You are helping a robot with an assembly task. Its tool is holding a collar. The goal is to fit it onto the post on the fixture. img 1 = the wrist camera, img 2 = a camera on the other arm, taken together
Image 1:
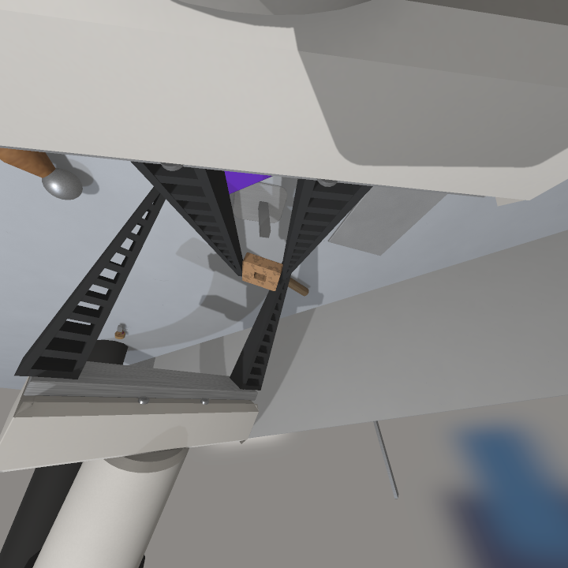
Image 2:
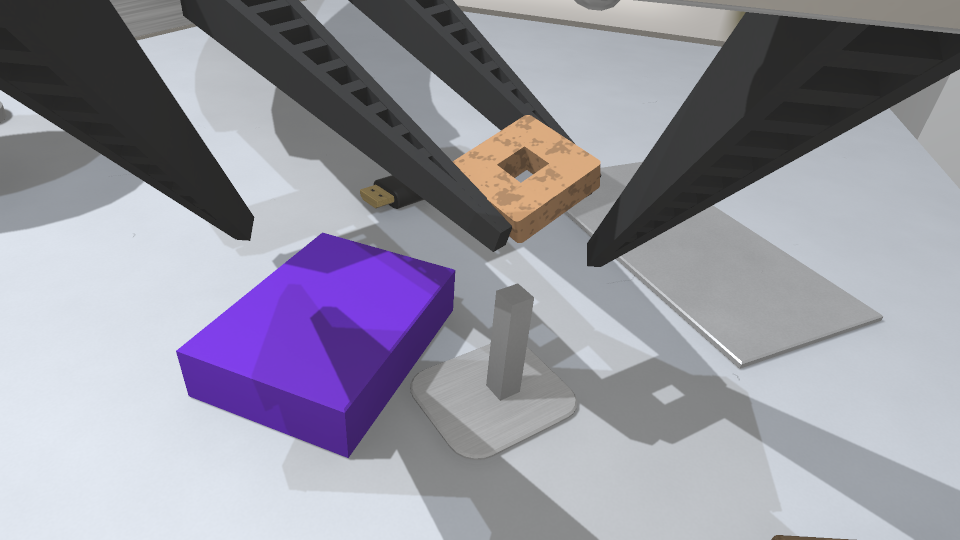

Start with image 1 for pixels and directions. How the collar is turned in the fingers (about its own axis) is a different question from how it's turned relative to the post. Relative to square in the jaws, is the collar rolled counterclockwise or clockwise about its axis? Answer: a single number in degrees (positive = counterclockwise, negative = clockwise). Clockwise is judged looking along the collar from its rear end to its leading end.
-5
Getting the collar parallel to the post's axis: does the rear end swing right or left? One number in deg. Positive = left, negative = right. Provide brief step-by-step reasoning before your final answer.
Leading end at x=263, y=268
10 mm back along its center line: x=258, y=280
If it were straight, that would be at x=264, y=280
The difference has a component of 5.5 px left
At about 1.52 px/mm, that's 5.5 / 1.52 = 3.6 mm
Its rear end leans asin(3.6 / 10) = 21° that way, so its leading end points right
So: -21
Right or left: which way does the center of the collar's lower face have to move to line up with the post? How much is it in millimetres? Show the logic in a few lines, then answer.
Leading end at x=263, y=268, post at x=265, y=233
Gap along the axis ≈ 33.2 mm
Pushed straight on, it lands at x=261, y=235
Its miss has a component of 3.7 px left
Scale that way ≈ 1.31 px/mm
Offset = 3.7 / 1.31 = 2.8 mm
So: right, 2.8 mm
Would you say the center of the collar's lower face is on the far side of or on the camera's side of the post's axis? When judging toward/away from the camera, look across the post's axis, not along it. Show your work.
Image 1: leading end at x=263, y=268, post at x=265, y=233
Image 2: leading end at x=525, y=187, post at x=515, y=294
Let g be the gap along the axis, d the offset away from image 1's camera, and s the offset to the right in image 1
s ≈ -2.8 mm
In image 1 it looks 23.0 mm out along the axis: 0.67 g + 0.74 d + 0.01 s = 23.0
In image 2 it looks 25.1 mm out along the axis: 0.81 g - 0.34 d + 0.48 s = 25.1
Solving: g = 33.1 mm, d = 1.1 mm
So: far side
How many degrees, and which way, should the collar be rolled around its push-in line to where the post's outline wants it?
4° clockwise.
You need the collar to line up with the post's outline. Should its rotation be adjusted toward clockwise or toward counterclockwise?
It should be adjusted toward clockwise.
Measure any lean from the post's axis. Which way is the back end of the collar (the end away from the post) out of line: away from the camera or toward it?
Away from the camera
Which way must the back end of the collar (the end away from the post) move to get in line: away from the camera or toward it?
Toward it
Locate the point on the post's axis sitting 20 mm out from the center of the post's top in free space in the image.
x=266, y=253
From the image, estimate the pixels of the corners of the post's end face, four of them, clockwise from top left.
x=261, y=229, x=270, y=230, x=268, y=238, x=259, y=236
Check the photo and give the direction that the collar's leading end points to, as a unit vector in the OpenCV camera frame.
[0.27, -0.82, 0.51]
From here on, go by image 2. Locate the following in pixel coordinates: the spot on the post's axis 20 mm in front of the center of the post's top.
x=523, y=230
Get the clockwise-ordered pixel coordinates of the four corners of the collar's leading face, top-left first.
x=451, y=188, x=529, y=137, x=602, y=186, x=519, y=245
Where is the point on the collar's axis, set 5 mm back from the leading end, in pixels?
x=523, y=172
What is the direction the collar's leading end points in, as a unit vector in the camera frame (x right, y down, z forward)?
[0.13, 0.60, 0.79]
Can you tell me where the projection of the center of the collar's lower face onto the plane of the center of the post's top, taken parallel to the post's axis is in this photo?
x=511, y=299
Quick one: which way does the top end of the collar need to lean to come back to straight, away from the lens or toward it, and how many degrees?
Away from the lens, 19°
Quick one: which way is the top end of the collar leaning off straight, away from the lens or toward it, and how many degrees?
Toward the lens, 19°
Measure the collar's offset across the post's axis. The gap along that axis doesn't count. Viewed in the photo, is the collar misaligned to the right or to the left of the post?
Left
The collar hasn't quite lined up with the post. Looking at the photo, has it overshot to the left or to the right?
It has overshot to the left.
